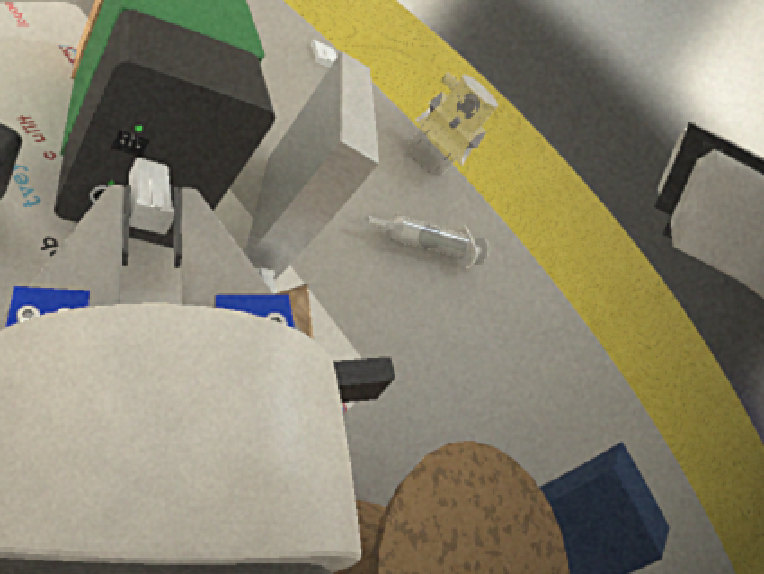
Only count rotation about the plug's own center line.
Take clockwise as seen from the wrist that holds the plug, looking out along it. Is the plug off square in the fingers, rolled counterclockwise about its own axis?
no

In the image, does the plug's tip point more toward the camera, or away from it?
away

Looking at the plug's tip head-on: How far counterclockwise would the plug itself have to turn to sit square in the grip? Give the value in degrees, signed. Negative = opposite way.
-18

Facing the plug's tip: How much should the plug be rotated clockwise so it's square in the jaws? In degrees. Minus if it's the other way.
18

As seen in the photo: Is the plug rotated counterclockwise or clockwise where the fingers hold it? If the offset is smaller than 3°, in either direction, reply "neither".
clockwise
